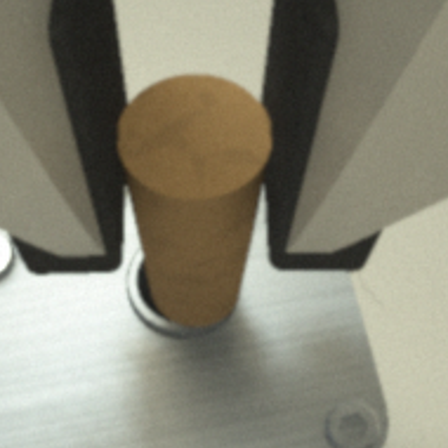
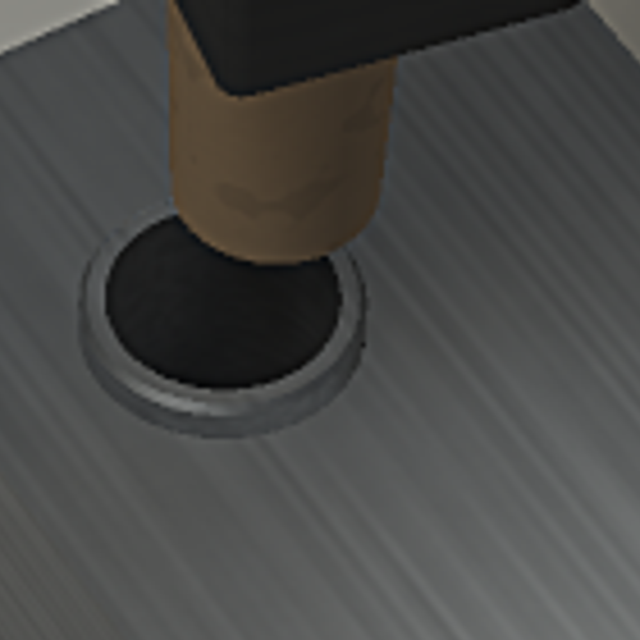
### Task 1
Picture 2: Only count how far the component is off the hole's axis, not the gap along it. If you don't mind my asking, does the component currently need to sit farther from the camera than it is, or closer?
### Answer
closer

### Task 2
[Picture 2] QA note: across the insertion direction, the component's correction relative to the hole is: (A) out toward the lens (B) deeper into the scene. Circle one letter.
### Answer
A

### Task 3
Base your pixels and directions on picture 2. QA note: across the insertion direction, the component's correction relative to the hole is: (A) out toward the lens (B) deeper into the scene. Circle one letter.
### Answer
A

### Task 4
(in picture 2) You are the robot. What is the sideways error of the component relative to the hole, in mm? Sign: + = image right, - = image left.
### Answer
+2 mm

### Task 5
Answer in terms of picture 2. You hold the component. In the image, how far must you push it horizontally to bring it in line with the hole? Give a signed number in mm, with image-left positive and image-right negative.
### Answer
+2 mm
